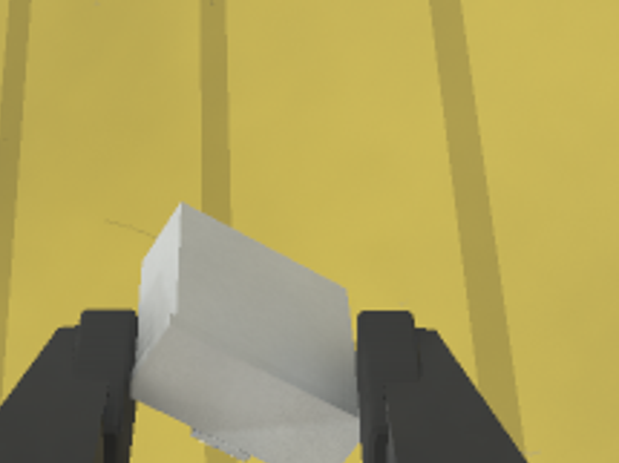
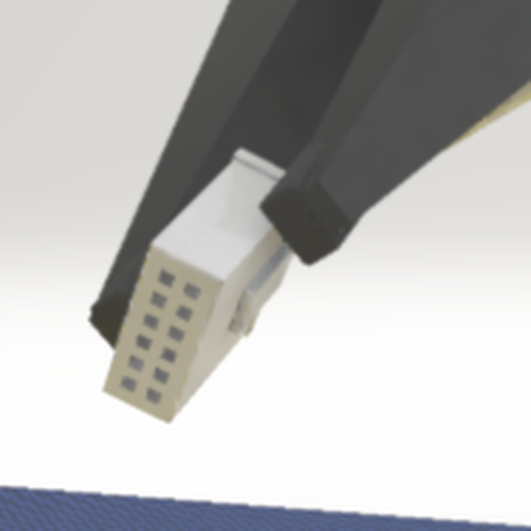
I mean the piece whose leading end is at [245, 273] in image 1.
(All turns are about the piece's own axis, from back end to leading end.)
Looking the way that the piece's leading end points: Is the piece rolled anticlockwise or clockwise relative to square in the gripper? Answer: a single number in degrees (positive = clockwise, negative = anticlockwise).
31

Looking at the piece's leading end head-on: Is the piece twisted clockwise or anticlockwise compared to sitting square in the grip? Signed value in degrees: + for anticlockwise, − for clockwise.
31

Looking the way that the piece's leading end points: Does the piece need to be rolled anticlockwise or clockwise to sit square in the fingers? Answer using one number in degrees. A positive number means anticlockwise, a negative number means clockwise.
31

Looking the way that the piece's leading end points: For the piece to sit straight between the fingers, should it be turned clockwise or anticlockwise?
anticlockwise

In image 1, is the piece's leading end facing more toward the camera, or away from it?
away
